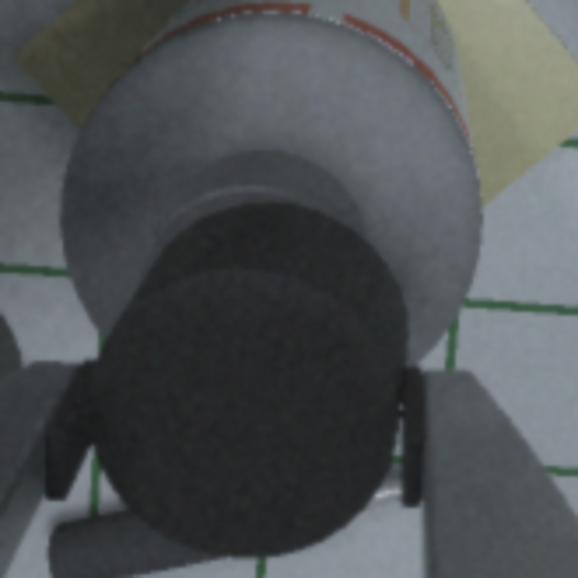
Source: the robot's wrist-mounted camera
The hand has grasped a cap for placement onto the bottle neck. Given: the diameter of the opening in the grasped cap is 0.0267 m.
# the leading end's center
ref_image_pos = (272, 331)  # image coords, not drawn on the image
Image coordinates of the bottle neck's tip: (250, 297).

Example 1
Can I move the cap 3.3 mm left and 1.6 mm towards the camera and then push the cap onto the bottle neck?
No. Tilt the cap's rear end 3° right, pivoting on its leading end. Then make that move, and slide it straight on.
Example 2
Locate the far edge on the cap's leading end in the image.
(240, 453)
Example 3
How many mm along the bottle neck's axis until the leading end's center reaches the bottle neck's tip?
3.9 mm
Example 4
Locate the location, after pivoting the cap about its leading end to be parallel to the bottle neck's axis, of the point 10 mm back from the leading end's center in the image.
(262, 372)
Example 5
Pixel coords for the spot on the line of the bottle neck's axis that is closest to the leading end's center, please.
(246, 311)
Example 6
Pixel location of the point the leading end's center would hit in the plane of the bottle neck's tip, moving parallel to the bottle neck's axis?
(276, 317)
